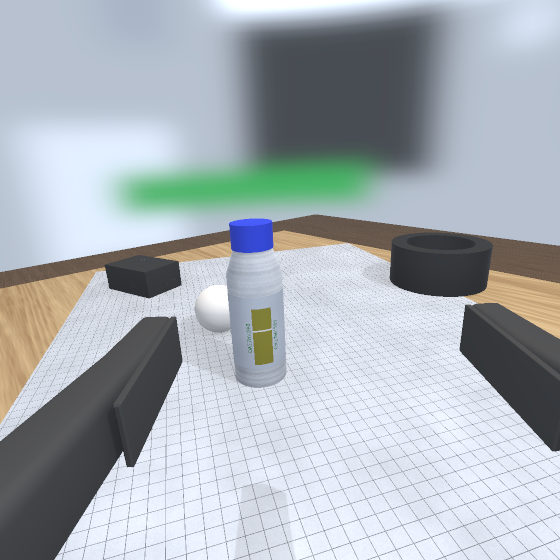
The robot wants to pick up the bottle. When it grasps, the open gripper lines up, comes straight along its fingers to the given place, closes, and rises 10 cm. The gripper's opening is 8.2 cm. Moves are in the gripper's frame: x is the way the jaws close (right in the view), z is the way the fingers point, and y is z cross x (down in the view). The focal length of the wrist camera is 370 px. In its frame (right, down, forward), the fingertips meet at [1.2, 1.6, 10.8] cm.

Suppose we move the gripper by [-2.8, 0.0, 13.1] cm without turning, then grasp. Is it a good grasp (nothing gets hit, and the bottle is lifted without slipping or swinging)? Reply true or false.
false
